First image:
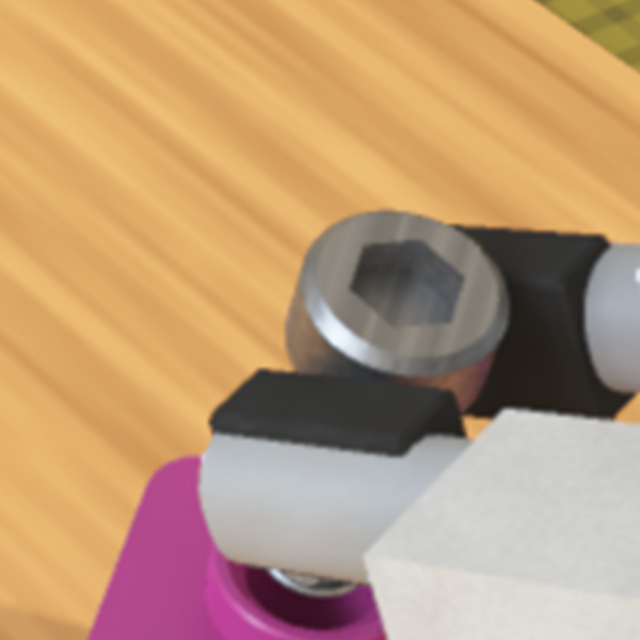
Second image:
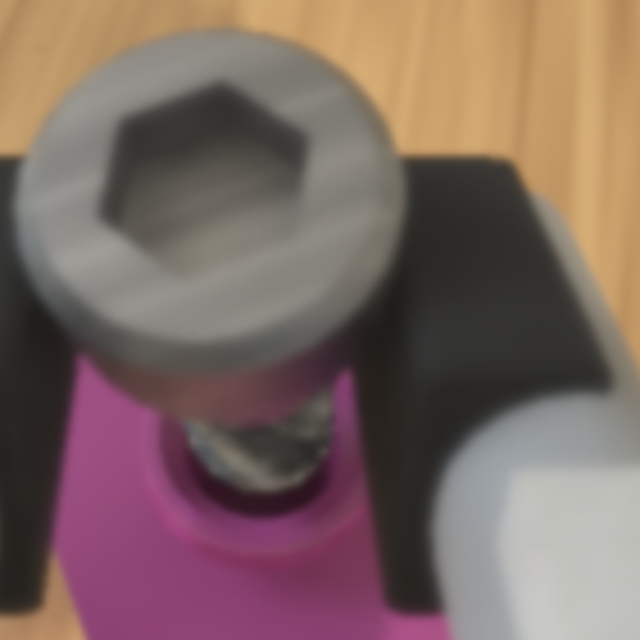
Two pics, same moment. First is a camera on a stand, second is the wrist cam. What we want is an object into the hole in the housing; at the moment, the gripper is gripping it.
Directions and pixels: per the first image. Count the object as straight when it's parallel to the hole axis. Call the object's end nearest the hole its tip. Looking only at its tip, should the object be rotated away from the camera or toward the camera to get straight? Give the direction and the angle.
Toward the camera, 9°
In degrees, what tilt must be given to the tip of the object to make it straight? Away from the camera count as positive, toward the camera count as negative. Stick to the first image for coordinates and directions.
-9°
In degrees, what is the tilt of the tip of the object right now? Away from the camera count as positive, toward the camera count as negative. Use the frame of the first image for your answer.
+9°
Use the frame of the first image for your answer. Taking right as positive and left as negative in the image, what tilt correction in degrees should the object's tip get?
4°
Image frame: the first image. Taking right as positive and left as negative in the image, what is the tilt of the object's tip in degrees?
-4°
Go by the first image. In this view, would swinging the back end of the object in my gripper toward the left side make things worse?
No
